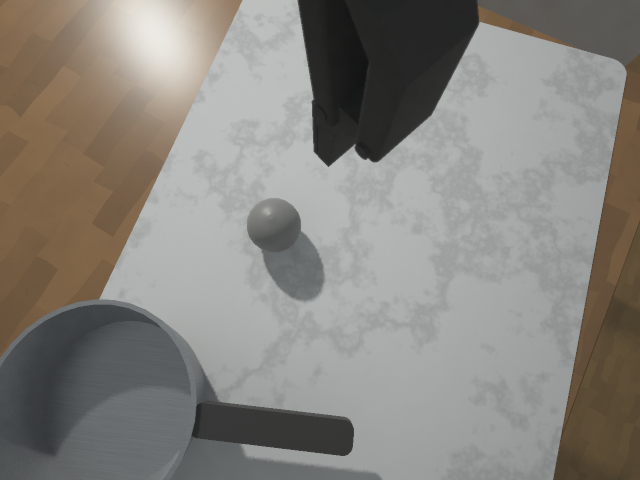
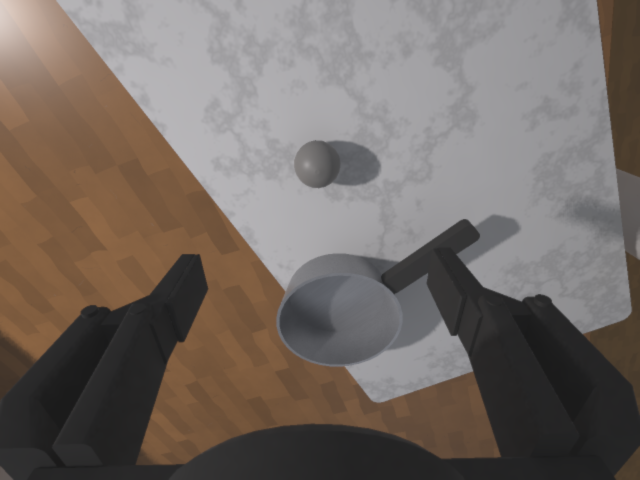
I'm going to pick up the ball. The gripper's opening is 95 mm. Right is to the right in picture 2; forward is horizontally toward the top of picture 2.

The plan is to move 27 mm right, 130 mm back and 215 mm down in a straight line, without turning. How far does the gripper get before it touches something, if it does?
About 224 mm
